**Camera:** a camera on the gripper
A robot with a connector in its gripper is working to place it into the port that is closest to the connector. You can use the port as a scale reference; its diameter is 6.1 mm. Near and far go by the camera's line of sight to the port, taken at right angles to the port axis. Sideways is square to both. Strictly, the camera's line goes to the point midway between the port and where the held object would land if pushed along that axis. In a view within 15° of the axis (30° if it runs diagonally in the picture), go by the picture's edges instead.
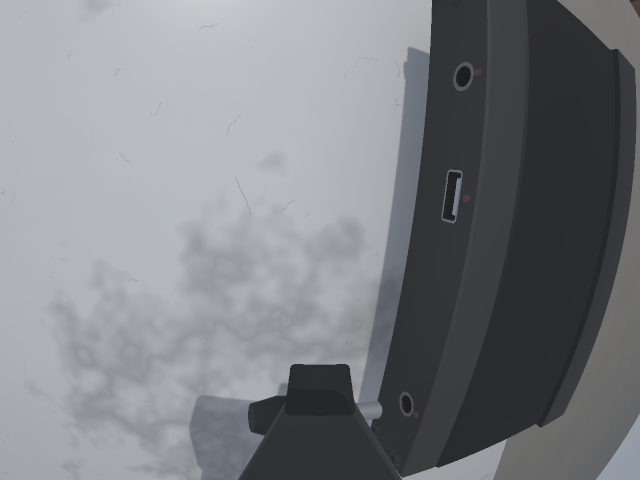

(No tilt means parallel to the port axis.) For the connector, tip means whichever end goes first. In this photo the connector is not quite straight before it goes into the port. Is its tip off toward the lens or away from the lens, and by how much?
Away from the lens, 6°
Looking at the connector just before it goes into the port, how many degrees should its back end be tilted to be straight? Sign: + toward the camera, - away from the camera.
-6°
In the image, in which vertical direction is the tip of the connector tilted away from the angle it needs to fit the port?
Down
